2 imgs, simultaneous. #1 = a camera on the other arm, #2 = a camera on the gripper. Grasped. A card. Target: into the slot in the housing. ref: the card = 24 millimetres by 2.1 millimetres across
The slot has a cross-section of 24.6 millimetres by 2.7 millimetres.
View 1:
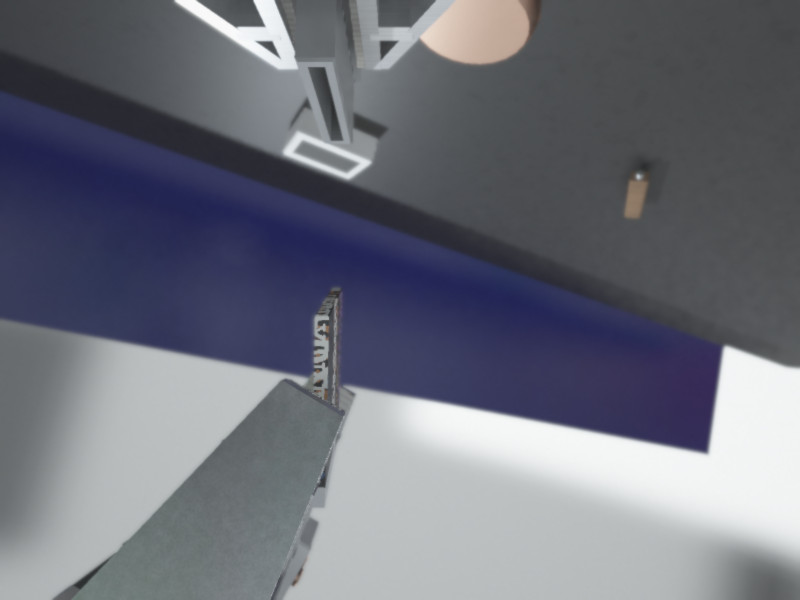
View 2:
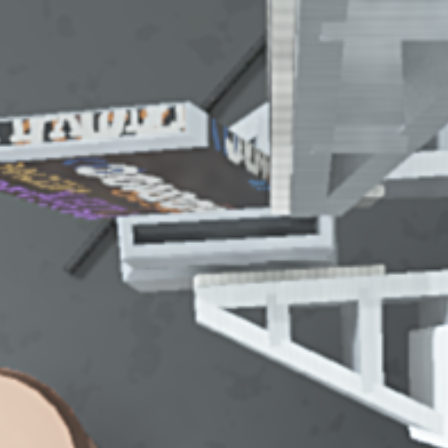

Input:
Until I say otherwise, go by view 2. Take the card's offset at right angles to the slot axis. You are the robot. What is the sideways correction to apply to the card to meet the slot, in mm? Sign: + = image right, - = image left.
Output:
+3 mm
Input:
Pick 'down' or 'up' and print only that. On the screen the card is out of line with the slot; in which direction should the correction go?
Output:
up
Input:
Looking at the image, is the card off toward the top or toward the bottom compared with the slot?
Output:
It's off toward the bottom of the image.
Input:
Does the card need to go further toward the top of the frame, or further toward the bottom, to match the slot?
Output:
Further toward the top
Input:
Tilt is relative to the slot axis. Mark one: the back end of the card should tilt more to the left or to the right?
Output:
right
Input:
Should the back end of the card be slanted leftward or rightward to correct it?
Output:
It should be slanted rightward.
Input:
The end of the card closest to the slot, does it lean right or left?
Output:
It leans right.
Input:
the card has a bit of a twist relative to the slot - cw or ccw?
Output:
cw
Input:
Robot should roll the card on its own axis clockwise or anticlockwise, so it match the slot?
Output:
anticlockwise
